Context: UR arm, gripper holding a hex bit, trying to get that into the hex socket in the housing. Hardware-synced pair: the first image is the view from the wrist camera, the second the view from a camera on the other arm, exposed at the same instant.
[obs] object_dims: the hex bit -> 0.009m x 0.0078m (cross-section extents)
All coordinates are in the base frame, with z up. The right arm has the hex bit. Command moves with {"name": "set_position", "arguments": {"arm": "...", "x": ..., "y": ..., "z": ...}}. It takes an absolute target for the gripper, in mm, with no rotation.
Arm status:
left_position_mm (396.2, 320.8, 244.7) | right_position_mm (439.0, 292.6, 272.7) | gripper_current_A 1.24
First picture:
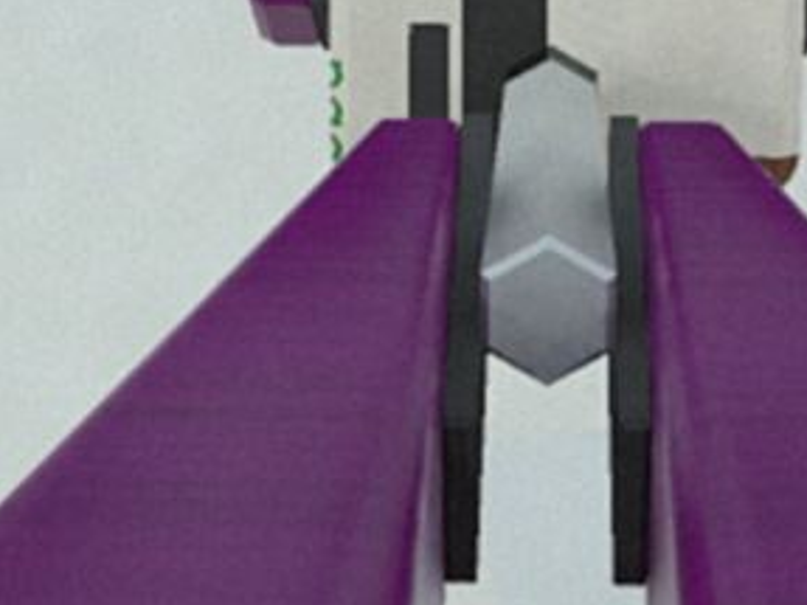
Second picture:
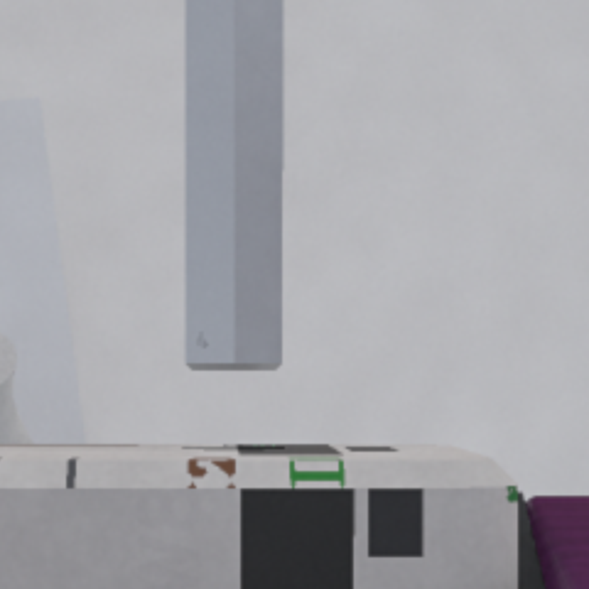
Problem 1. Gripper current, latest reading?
1.24 A
